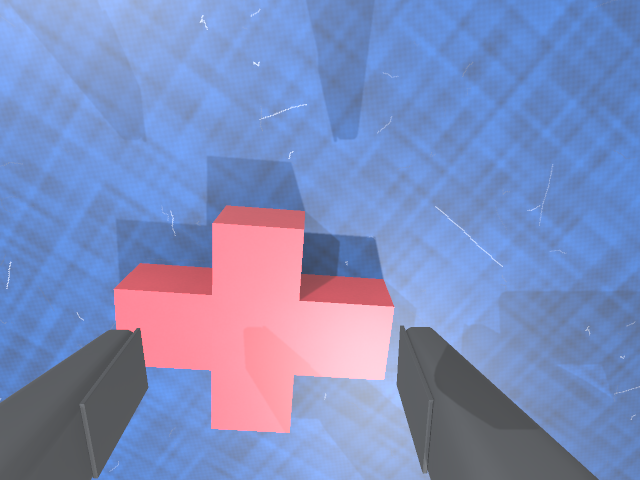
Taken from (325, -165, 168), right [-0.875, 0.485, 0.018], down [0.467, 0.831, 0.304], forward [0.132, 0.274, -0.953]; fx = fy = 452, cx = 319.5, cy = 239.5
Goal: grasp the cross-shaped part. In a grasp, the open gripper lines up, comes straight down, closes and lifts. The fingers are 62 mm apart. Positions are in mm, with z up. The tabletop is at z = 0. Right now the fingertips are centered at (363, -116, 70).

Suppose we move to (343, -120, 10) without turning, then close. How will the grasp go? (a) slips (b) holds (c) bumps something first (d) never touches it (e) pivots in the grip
c

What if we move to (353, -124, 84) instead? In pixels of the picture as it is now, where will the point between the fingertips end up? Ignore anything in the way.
(288, 344)

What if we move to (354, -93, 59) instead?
(346, 381)
